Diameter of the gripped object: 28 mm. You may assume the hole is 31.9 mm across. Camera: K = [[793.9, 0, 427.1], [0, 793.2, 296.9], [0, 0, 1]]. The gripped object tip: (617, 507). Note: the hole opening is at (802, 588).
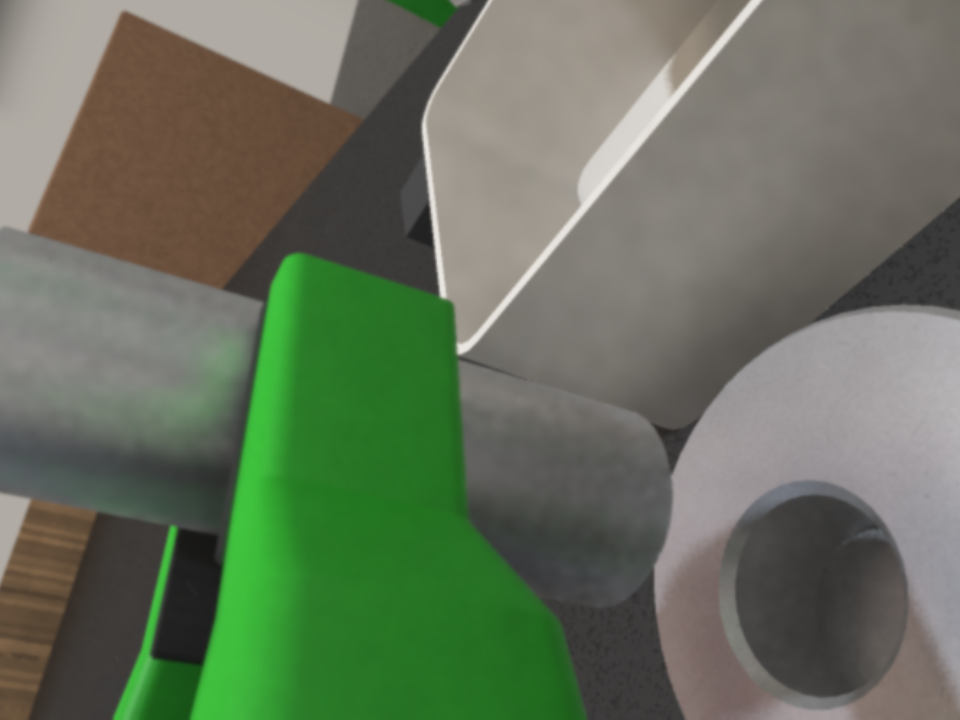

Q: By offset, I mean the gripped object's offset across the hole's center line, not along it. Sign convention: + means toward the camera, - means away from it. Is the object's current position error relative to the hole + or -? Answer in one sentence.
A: The error is +.

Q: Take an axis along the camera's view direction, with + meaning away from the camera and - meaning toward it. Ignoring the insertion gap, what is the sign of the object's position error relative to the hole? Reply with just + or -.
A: -

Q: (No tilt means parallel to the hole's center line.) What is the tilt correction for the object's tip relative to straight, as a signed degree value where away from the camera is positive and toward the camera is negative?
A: +3°
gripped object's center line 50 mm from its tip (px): (285, 426)
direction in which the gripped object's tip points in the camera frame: [0.90, 0.29, 0.33]
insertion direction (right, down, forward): [0.87, 0.33, 0.37]
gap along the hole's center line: 41.4 mm
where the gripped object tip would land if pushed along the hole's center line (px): (813, 565)
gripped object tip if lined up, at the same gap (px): (604, 534)
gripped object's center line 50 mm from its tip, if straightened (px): (295, 413)
